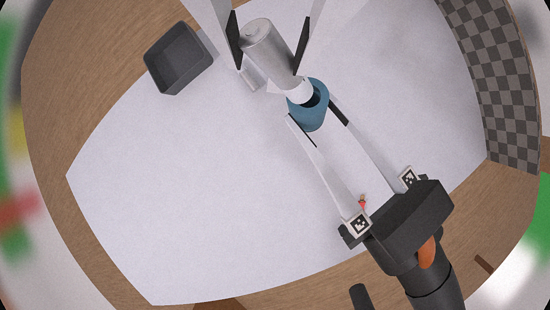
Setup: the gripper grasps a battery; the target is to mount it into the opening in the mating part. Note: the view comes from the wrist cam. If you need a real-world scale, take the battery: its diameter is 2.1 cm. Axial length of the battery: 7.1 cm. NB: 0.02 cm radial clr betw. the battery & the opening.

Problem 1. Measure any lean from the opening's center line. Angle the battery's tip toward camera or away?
away

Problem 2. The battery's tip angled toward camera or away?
toward

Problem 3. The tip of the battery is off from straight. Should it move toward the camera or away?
away

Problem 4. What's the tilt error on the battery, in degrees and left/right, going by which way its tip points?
17° right

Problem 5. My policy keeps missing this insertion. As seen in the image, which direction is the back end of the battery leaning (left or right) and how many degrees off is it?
Left, 17 degrees

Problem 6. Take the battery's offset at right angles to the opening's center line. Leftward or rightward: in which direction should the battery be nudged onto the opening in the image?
Rightward

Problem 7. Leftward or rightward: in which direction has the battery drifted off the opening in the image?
Leftward
